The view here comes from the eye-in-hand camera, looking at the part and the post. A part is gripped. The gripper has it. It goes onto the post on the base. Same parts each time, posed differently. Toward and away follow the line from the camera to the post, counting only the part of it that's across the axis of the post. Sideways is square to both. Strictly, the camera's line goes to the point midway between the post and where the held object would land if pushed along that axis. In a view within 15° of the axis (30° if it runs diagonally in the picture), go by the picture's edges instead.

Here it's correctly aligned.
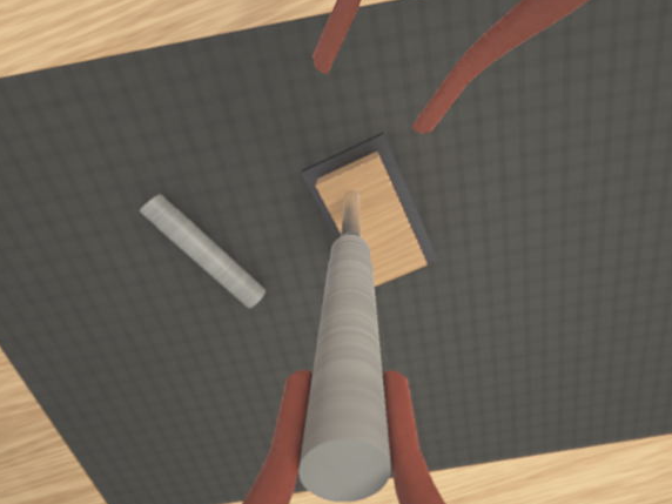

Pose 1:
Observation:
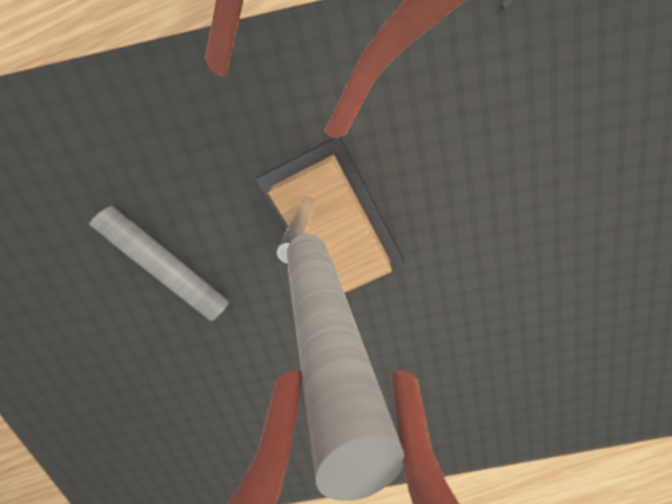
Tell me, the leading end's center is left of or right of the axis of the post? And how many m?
0.0061 m right

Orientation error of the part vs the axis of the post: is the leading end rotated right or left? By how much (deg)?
12 degrees left

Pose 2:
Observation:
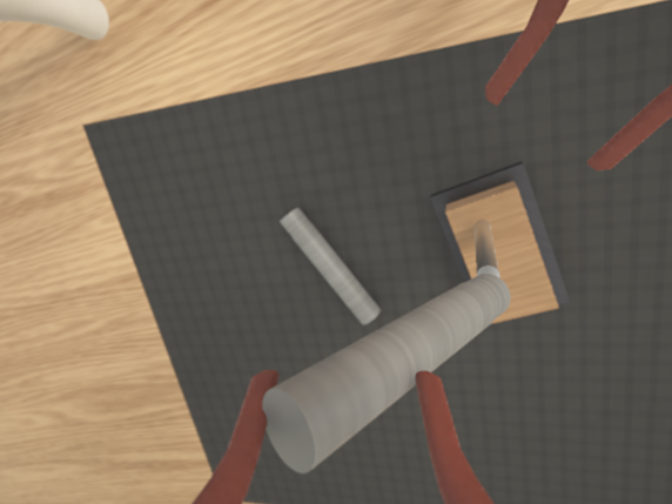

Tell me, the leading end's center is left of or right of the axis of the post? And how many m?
0.0002 m left

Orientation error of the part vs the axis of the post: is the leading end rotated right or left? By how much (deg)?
26 degrees right

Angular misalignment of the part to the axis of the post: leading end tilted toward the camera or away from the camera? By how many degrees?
11 degrees away

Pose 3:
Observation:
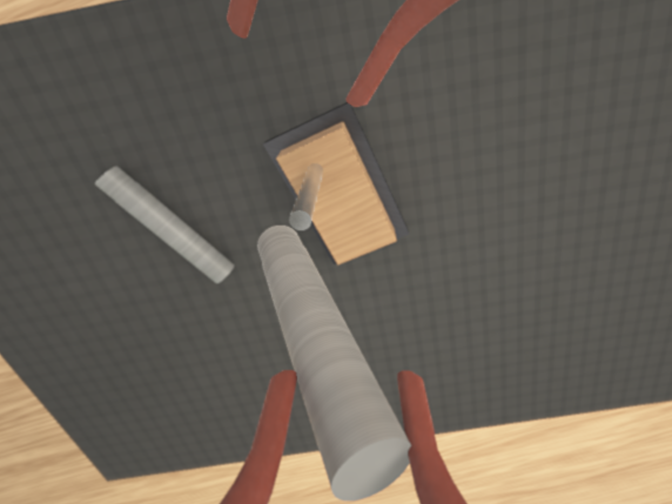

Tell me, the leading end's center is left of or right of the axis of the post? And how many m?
0.0046 m left

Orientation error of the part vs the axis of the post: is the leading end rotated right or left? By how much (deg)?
20 degrees left

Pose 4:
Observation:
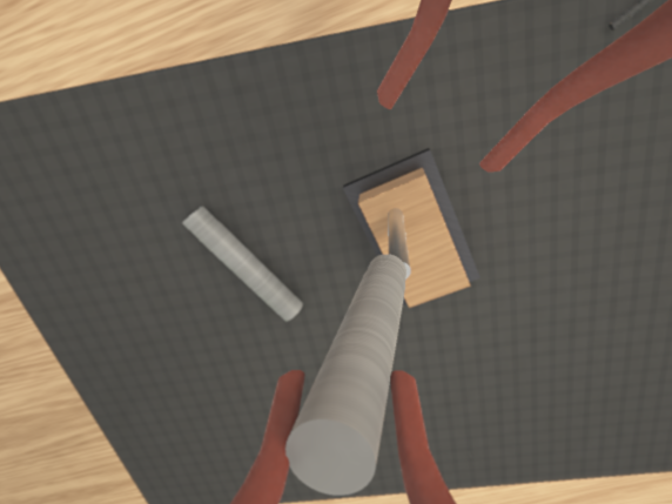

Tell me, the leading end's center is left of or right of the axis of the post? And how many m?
0.0046 m left

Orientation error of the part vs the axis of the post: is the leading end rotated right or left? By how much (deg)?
7 degrees right

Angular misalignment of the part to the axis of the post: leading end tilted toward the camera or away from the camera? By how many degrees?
9 degrees away

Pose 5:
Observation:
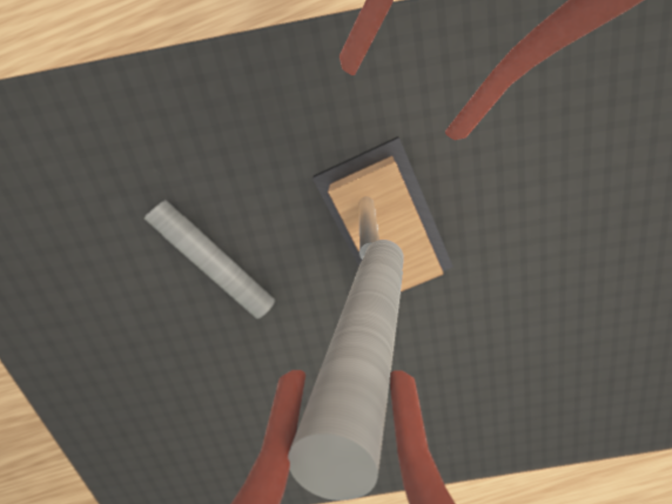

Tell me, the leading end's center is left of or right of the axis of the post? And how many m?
0.0047 m right

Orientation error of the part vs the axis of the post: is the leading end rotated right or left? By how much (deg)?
10 degrees right

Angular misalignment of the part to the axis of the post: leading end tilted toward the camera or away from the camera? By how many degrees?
3 degrees away

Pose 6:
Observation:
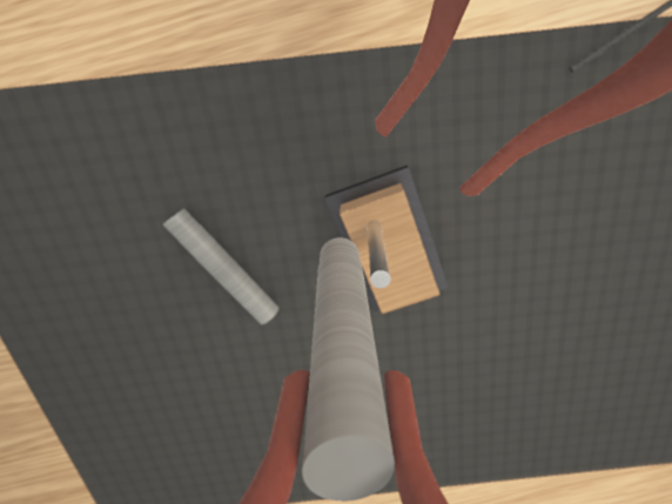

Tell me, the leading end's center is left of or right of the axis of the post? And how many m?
0.0154 m left

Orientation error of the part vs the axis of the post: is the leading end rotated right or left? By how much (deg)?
3 degrees left

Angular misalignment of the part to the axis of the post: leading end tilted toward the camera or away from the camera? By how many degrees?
1 degree away
